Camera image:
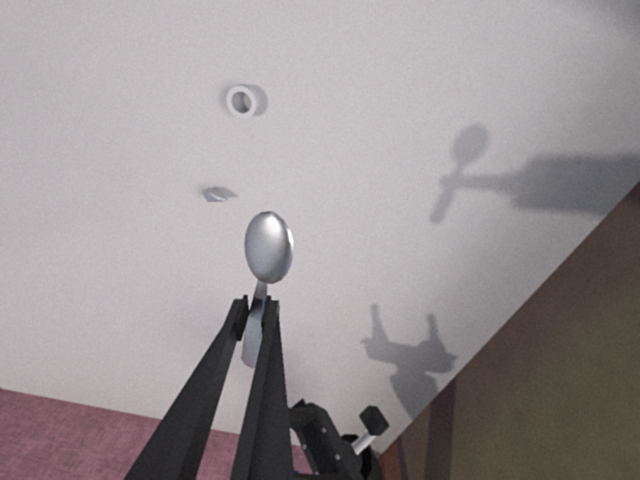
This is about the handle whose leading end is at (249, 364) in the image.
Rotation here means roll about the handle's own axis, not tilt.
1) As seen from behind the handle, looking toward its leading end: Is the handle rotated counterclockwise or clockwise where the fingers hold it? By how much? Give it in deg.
Clockwise, 23.5 deg
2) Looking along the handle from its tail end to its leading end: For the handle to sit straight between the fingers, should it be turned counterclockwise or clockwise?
Counterclockwise
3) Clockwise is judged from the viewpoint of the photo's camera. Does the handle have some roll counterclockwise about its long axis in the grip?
No
